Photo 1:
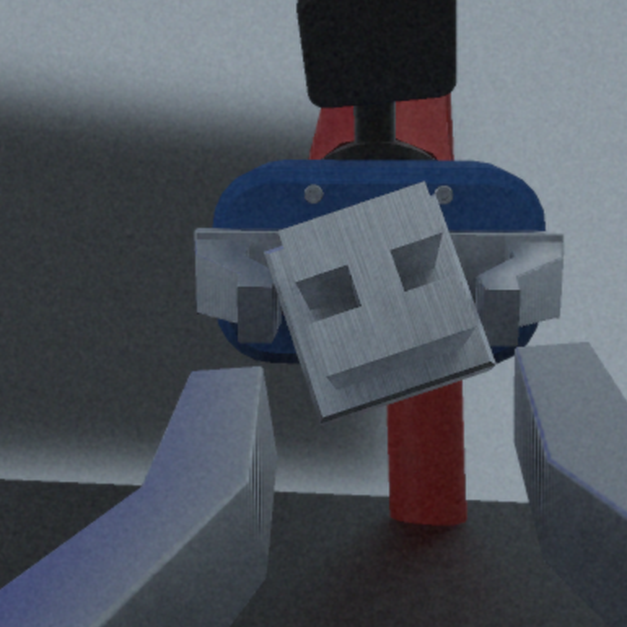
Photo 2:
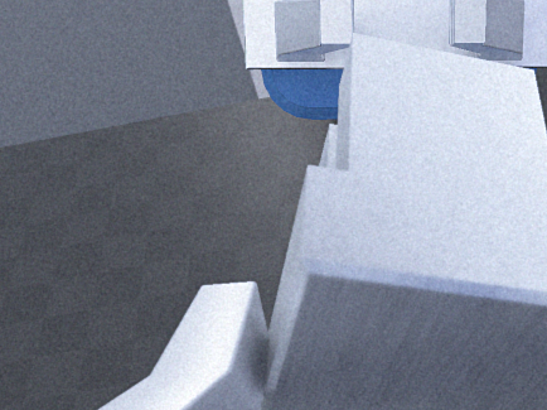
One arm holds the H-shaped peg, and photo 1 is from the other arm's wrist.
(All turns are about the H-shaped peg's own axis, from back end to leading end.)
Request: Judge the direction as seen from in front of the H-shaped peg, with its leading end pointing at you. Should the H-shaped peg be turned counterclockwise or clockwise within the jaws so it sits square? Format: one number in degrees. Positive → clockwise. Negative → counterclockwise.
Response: 19.4
